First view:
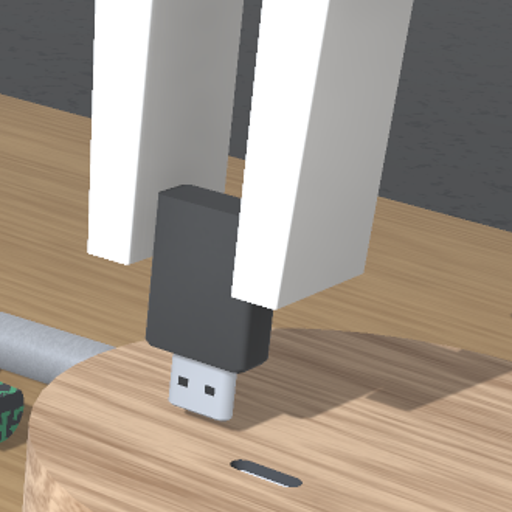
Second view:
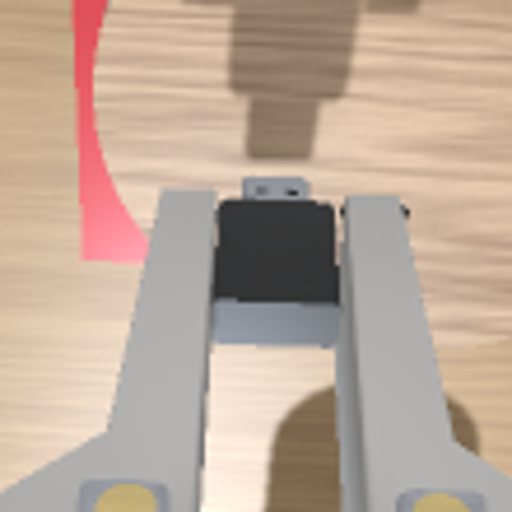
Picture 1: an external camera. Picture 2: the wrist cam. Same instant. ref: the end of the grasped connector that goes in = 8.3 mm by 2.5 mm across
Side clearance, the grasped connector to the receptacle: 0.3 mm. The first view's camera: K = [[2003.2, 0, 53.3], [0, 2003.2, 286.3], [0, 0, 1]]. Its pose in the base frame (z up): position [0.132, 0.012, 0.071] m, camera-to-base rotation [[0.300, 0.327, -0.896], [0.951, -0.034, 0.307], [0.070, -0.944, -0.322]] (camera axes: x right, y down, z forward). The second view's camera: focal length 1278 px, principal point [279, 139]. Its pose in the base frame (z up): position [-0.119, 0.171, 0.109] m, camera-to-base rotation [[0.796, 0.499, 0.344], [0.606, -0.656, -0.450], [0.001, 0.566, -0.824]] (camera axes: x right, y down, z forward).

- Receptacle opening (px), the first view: [265, 473]
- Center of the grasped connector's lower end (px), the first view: [199, 410]
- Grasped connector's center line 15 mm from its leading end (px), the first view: [212, 286]
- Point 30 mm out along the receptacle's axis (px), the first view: [295, 210]
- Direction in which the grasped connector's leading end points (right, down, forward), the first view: [-0.07, 0.94, 0.32]
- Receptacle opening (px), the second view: [374, 212]
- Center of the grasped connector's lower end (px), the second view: [275, 183]
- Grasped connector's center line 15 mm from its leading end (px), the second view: [275, 263]
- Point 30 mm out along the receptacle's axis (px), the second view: [392, 386]
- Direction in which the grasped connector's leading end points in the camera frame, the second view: [0.00, -0.57, 0.82]
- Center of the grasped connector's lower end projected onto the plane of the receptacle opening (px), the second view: [275, 173]
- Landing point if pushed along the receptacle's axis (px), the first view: [198, 426]
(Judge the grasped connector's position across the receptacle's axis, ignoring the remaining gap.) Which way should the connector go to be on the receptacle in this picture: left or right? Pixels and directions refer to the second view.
right
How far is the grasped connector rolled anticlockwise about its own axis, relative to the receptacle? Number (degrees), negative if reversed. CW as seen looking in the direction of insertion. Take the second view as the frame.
0
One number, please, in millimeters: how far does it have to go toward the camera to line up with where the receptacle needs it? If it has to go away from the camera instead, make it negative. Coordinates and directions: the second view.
-6.8 mm
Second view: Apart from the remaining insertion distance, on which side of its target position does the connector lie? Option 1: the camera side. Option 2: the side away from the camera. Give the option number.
1
